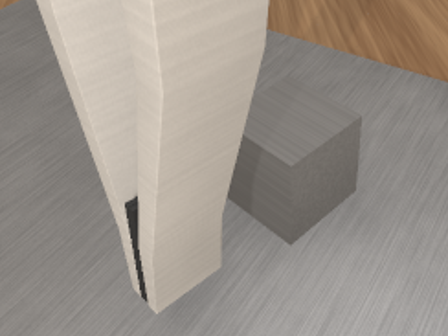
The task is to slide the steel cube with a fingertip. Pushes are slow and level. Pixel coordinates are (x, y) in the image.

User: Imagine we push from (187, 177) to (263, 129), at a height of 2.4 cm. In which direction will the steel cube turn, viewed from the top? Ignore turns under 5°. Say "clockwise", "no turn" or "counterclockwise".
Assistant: clockwise

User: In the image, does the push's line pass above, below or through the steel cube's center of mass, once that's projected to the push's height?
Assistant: Above it

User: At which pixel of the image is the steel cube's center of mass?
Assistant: (289, 155)

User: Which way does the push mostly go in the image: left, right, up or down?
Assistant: right
